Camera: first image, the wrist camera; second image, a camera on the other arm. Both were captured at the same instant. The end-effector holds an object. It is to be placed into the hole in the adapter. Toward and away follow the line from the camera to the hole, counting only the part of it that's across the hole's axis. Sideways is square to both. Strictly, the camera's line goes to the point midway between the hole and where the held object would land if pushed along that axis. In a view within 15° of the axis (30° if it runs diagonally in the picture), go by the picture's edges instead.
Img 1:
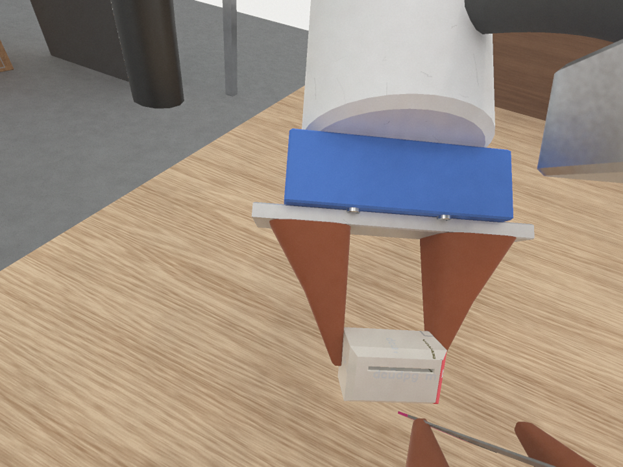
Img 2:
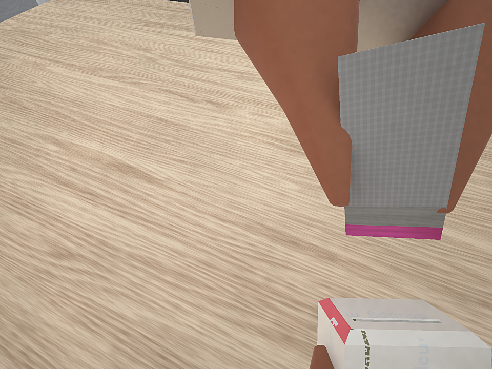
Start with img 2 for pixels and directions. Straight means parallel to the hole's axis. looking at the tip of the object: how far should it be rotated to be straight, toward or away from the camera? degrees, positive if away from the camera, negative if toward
-32°
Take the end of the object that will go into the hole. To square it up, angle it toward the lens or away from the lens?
Toward the lens
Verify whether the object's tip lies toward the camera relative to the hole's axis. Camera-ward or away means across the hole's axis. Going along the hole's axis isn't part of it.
No
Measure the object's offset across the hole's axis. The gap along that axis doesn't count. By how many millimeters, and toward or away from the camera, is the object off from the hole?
1.7 mm away from the camera.
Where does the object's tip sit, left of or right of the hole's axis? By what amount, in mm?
Left, 2.0 mm
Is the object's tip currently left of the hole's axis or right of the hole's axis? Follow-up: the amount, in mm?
Left, 2.0 mm
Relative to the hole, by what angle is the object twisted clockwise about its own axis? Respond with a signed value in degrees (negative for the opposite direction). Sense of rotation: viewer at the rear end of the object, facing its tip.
22
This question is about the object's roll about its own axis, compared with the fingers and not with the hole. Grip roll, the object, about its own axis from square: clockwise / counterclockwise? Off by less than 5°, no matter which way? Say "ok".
Clockwise
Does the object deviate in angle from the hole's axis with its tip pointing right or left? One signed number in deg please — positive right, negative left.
-2
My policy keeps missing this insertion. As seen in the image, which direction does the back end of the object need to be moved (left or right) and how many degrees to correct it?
Left, 2 degrees
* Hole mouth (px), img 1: (401, 369)
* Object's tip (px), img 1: (431, 426)
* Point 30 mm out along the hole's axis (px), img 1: (448, 447)
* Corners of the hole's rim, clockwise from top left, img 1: (368, 367), (433, 369), (433, 372), (368, 370)
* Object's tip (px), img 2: (389, 236)
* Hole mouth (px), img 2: (397, 320)
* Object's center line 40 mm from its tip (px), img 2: (401, 77)
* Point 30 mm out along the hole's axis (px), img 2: (399, 203)
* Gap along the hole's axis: 20.9 mm
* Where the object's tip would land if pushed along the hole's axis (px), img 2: (388, 314)
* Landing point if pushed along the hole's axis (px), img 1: (402, 376)
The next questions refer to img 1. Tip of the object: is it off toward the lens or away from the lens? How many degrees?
Away from the lens, 16°
